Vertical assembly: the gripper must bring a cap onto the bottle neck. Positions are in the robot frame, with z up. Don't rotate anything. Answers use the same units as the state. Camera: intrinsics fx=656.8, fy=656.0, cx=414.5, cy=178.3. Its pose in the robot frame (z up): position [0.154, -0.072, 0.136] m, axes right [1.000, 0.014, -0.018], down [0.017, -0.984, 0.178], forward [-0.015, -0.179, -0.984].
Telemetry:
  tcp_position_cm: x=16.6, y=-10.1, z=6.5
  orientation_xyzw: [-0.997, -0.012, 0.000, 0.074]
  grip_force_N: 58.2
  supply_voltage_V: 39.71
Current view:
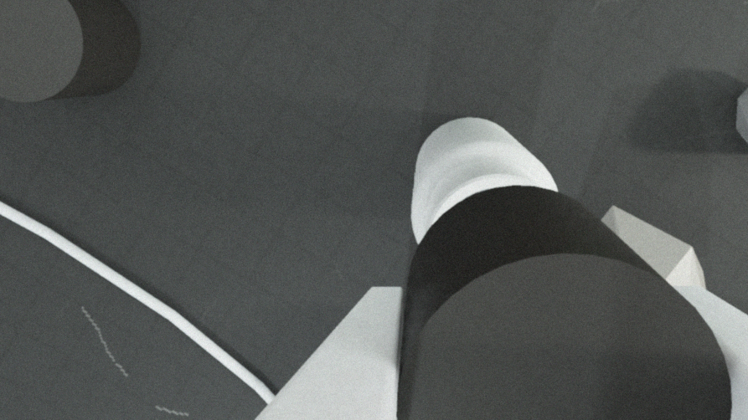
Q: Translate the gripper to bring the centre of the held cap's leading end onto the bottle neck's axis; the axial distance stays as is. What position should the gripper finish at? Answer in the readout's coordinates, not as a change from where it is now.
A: x=16.6, y=-10.1, z=6.5
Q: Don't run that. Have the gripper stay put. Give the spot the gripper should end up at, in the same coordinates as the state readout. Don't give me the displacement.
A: x=16.6, y=-10.1, z=6.5
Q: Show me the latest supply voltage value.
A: 39.71 V
